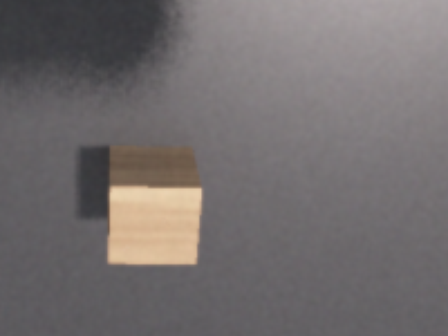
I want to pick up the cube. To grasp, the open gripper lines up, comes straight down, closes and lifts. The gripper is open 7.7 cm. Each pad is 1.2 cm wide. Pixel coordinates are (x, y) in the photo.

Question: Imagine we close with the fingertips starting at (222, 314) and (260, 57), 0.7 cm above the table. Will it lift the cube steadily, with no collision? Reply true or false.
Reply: false
